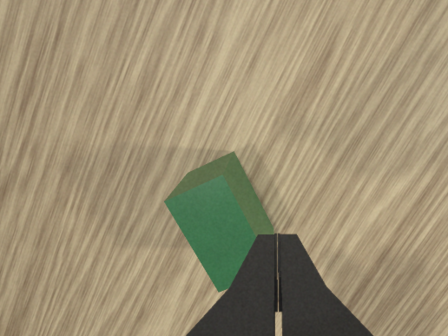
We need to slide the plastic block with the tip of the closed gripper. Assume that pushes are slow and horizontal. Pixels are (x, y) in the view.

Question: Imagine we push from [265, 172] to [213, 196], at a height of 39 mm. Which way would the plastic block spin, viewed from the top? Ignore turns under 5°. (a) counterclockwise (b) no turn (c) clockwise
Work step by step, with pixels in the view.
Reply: In the view, it goes mostly left.
The center of mass is at [226, 217]. Projected to the push's height, it's at [225, 222].
The push's line passes above the center of mass.
Pushing left, above the center of mass, turns it counterclockwise.
Answer: a
